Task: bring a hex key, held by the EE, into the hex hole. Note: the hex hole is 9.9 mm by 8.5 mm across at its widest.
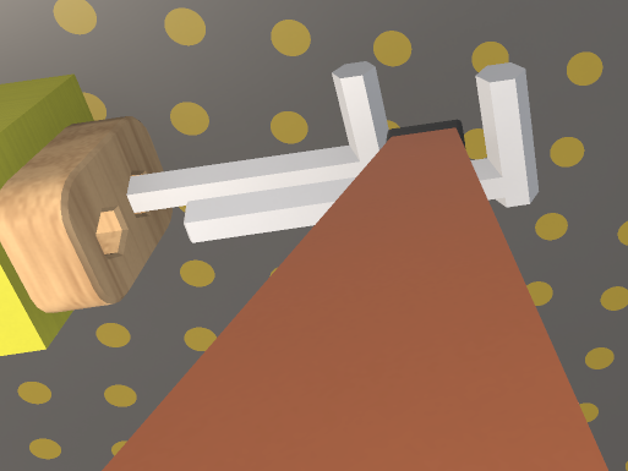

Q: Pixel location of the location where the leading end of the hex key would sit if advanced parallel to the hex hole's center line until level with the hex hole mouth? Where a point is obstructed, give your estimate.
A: [95, 235]
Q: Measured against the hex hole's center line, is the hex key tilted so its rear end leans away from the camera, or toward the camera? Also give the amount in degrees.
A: 0°
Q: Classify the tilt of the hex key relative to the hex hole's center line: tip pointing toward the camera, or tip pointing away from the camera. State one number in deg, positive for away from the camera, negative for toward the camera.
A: 0
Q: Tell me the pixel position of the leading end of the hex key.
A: [192, 221]
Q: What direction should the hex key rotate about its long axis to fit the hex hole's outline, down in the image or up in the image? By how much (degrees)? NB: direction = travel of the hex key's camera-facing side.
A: 0°
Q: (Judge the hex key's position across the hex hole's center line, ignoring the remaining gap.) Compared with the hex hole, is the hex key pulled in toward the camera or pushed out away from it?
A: Pulled in
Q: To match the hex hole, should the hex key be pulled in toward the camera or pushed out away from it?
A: Pushed out
